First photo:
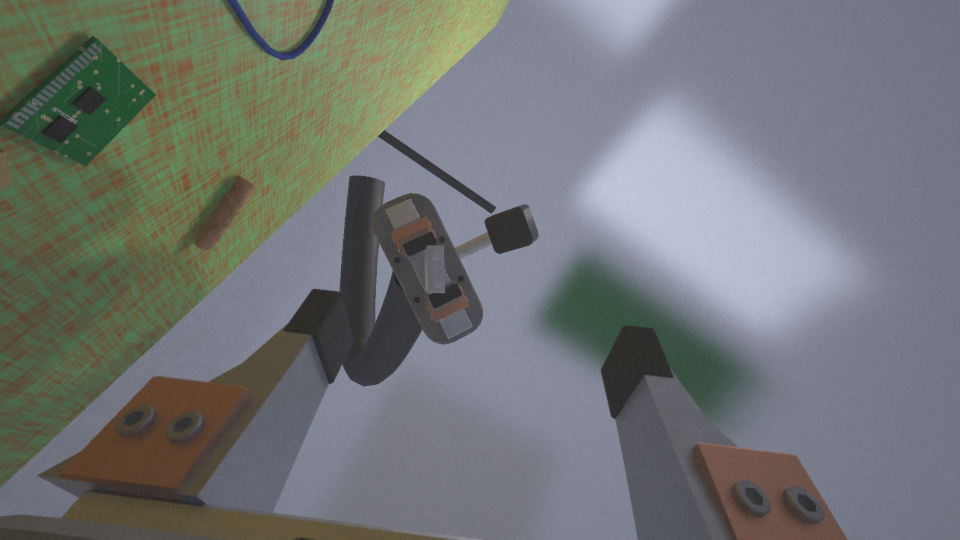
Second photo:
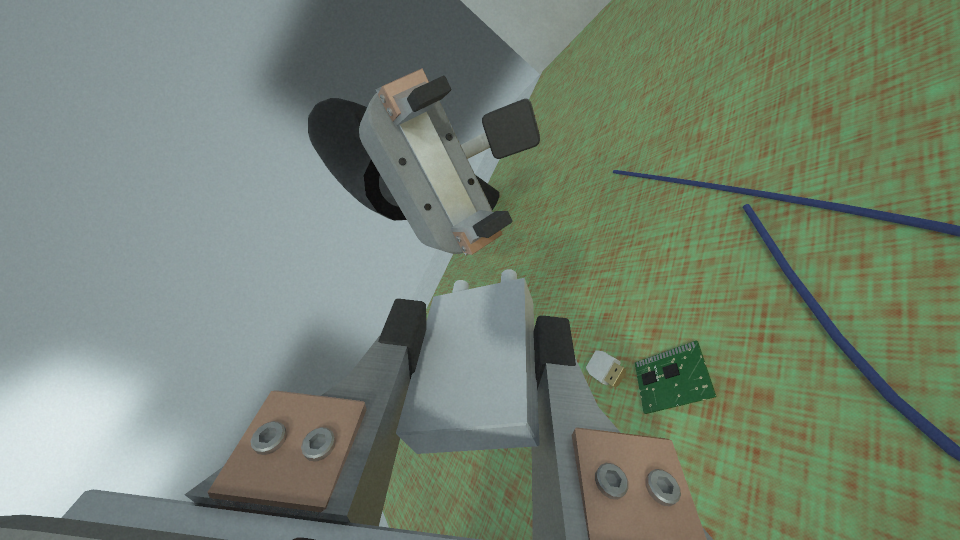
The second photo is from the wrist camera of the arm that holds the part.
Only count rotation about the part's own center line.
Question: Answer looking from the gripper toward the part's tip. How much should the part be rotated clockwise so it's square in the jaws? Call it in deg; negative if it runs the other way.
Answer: 24

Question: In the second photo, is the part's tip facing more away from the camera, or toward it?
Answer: Away
